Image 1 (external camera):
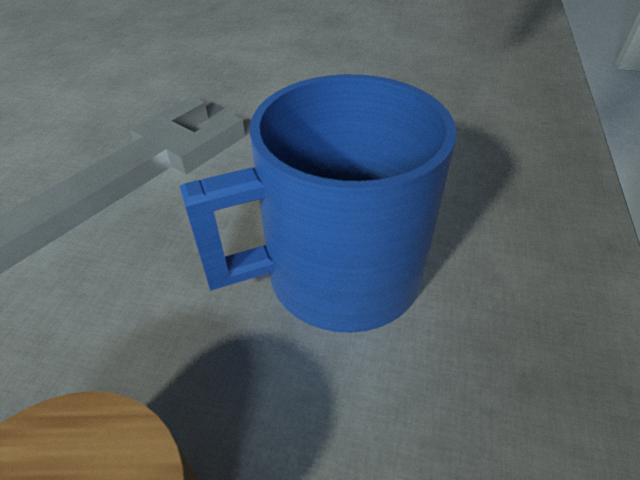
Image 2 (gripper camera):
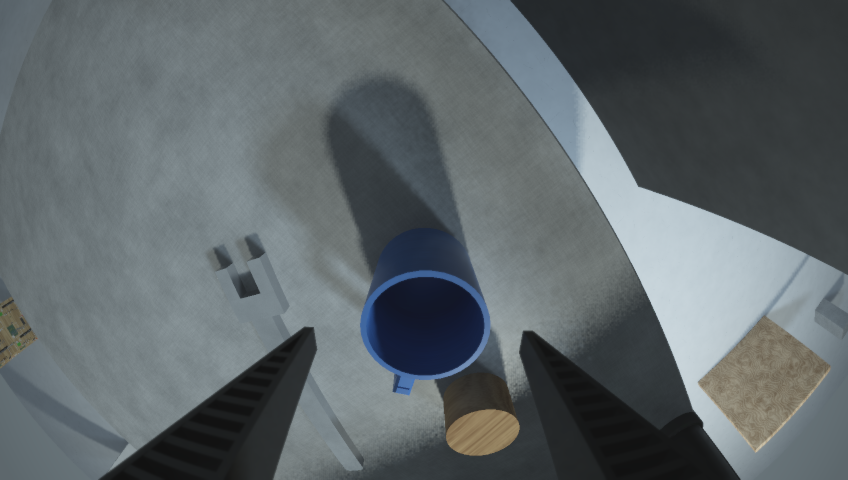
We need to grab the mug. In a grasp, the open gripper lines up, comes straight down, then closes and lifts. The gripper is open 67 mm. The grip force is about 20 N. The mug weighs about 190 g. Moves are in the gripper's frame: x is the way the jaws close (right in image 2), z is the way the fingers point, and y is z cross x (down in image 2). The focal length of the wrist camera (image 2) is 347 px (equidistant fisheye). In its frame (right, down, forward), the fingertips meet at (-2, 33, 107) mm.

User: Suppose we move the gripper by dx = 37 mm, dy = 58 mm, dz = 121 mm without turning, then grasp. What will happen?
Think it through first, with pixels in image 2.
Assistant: Open fingertips: (422, 312) and (516, 312)
Their height above the table: 35 mm
Way in: clear.
The fingers overlap it by 47 mm from their tips.
Width at the pads: 10 mm
Once gripped, the pads press on it about 5° from head-on.
Weight: about 190 g
Center of mass: (422, 301), 34 mm horizontally from the middle of where it's gripped
The pads can hold that.
Answer: It's held firmly, and lifts cleanly.

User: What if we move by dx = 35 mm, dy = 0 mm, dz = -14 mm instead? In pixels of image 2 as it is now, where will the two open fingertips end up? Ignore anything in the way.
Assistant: (423, 371) and (629, 358)

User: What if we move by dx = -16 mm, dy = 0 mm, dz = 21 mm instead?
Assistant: (290, 305) and (464, 310)

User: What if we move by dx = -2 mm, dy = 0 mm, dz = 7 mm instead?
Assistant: (315, 326) and (509, 330)

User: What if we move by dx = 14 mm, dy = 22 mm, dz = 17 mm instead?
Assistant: (368, 363) and (535, 361)
